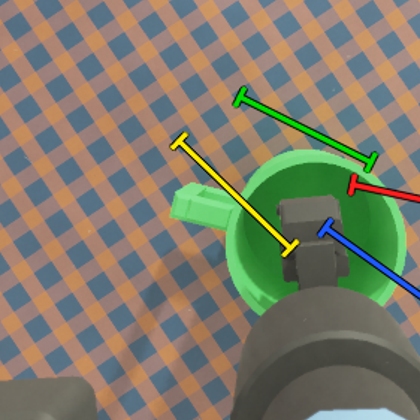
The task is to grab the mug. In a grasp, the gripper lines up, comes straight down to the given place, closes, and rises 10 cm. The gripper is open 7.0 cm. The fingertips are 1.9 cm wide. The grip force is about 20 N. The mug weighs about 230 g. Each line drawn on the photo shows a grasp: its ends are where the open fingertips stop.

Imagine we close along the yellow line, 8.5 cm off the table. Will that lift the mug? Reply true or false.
true
